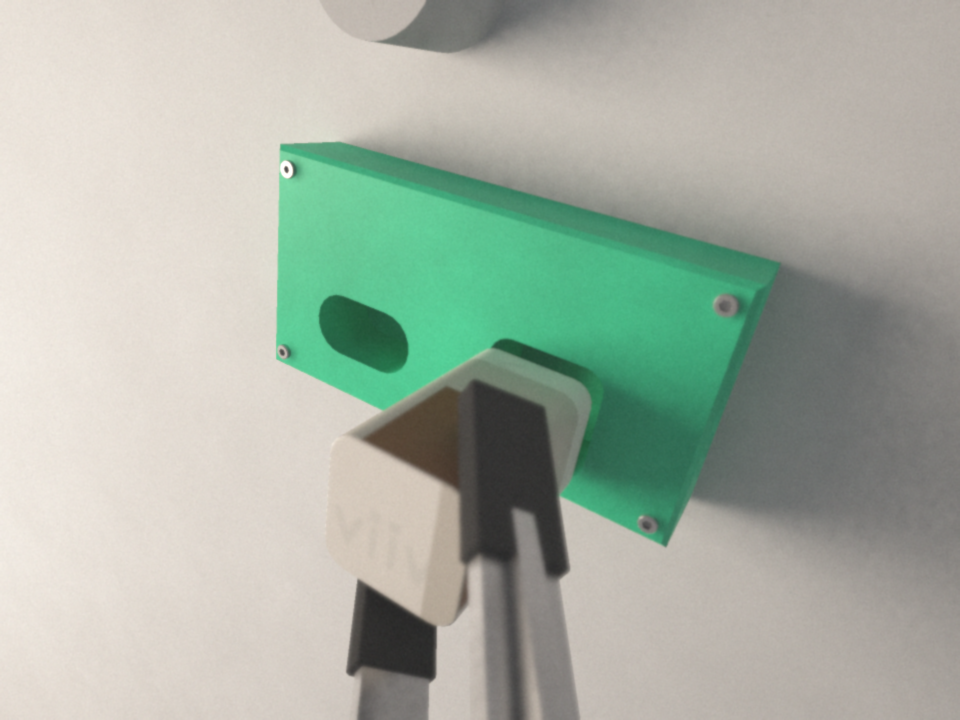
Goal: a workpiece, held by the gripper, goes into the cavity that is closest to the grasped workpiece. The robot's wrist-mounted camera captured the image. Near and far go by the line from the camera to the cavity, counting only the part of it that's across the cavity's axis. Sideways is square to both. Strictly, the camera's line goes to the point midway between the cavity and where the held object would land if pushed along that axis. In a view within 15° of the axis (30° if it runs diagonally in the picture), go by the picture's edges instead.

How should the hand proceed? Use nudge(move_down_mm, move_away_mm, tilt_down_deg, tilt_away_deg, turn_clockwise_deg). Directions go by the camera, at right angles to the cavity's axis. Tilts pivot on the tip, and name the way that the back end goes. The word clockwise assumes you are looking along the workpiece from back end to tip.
nudge(-0.1, 0.1, 0, 0, 0)

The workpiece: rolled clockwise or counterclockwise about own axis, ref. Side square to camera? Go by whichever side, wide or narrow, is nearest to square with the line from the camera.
Counterclockwise

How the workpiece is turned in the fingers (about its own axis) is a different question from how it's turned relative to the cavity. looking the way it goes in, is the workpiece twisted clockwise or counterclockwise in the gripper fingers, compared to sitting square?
counterclockwise

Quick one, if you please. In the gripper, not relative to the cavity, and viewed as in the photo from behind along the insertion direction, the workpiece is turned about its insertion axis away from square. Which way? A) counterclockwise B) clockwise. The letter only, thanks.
A
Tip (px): (523, 419)
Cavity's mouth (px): (535, 408)
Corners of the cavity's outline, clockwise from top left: (493, 331), (609, 376), (578, 484), (473, 435)
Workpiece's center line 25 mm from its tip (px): (469, 466)
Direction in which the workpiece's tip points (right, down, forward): [0.50, -0.31, 0.81]
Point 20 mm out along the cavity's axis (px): (496, 442)
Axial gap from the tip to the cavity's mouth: 6.8 mm
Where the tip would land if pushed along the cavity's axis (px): (536, 408)
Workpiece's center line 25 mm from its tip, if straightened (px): (468, 466)
